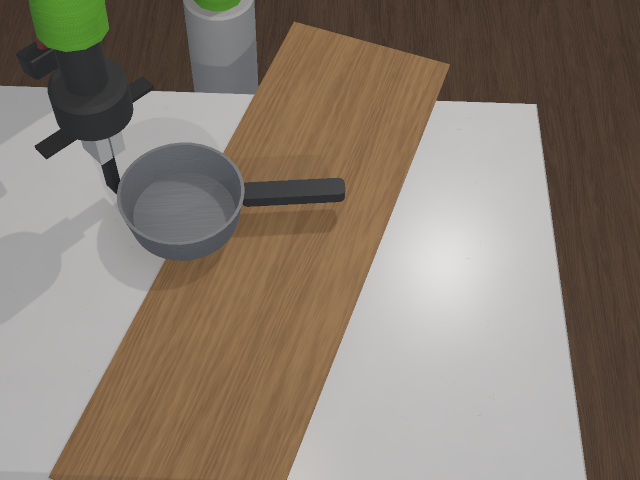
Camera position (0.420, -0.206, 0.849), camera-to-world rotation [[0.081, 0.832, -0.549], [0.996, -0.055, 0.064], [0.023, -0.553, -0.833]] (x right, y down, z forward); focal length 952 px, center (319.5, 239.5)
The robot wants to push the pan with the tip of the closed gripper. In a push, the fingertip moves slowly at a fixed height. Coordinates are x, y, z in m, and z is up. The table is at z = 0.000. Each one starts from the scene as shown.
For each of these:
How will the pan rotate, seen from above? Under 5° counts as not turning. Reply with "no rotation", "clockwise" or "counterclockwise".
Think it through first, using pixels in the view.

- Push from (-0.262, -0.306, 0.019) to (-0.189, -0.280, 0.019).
Center of mass: (191, 206)
Path: (163, 147) to (187, 199)
Looking along the push, its line passes 0.001 m right of the center of mass.
That leaves almost no lever to turn it.
Answer: no rotation

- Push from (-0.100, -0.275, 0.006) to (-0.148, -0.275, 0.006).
Center of mass: (191, 206)
Path: (193, 275) to (193, 237)
Looking along the push, its line passes 0.001 m right of the center of mass.
That leaves almost no lever to turn it.
Answer: no rotation

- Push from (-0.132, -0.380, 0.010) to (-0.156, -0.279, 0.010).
Center of mass: (191, 206)
Path: (92, 253) to (188, 229)
Looking along the push, its line passes 0.025 m right of the center of mass.
Pushing on the right turns it counterclockwise.
Answer: counterclockwise

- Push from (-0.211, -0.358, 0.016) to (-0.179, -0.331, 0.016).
Center of mass: (191, 206)
Path: (114, 188) to (139, 210)
Looking along the push, its line passes 0.044 m right of the center of mass.
Pushing on the right turns it counterclockwise.
Answer: counterclockwise

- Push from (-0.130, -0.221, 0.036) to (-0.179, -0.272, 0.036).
Center of mass: (191, 206)
Path: (243, 232) to (193, 197)
Looking along the push, its line passes 0.001 m right of the center of mass.
That leaves almost no lever to turn it.
Answer: no rotation

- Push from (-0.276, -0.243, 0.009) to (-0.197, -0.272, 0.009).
Center of mass: (191, 206)
Path: (220, 140) to (195, 198)
Looking along the push, its line passes 0.001 m right of the center of mass.
That leaves almost no lever to turn it.
Answer: no rotation

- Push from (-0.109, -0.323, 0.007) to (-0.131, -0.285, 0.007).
Center of mass: (191, 206)
Path: (147, 270) to (183, 250)
Looking along the push, its line passes 0.040 m right of the center of mass.
Pushing on the right turns it counterclockwise.
Answer: counterclockwise
